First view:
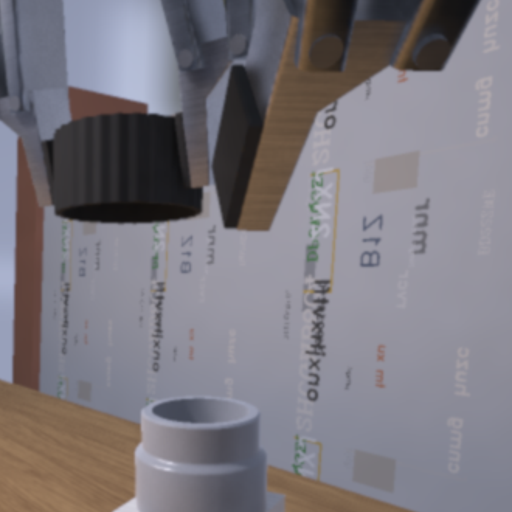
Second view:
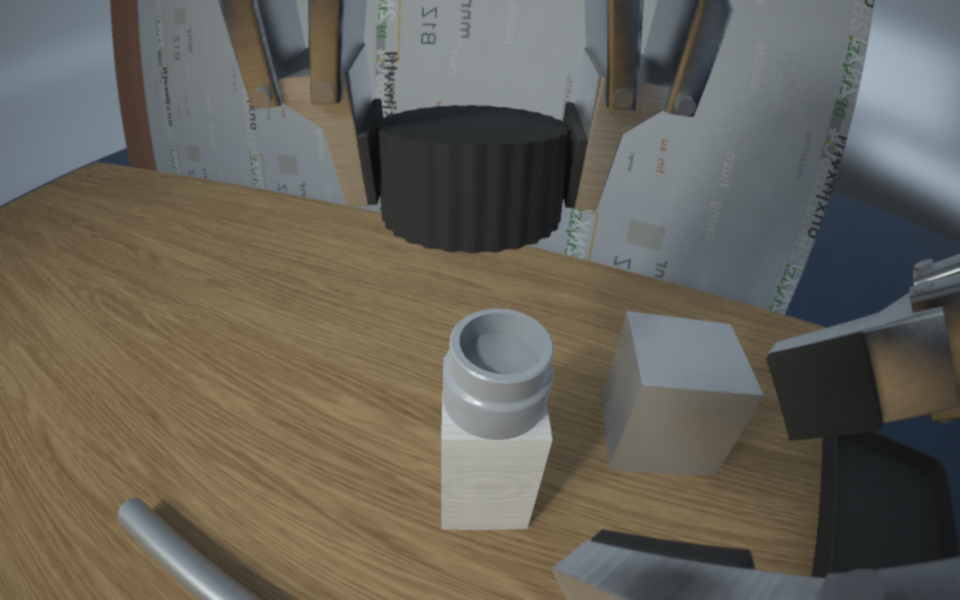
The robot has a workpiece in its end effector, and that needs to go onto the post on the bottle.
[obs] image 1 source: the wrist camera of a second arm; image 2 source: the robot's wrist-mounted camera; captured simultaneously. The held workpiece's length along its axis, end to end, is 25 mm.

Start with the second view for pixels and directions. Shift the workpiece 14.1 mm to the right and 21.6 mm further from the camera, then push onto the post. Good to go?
No. Swing the workpiece's back end 3° to the right and 6° nearer to the camera, pivoting on its leading end. Then make that move, and push it straight on.
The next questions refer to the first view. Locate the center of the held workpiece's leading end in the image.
(127, 213)
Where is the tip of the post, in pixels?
(200, 409)
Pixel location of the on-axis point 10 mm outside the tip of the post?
(200, 382)
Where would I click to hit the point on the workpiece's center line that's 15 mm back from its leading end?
(128, 167)
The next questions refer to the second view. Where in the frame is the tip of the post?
(502, 341)
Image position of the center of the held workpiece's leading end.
(471, 211)
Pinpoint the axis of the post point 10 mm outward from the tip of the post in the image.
(504, 323)
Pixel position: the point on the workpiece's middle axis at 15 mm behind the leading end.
(472, 159)
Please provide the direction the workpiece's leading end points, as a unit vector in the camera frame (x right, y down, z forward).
[-0.02, 0.83, 0.56]
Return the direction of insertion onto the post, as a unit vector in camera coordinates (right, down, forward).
[-0.06, 0.77, 0.64]
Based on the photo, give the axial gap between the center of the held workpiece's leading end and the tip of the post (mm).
69.4 mm
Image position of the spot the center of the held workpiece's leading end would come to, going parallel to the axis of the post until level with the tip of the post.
(461, 378)
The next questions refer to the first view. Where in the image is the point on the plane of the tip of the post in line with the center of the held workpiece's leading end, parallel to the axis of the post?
(132, 417)
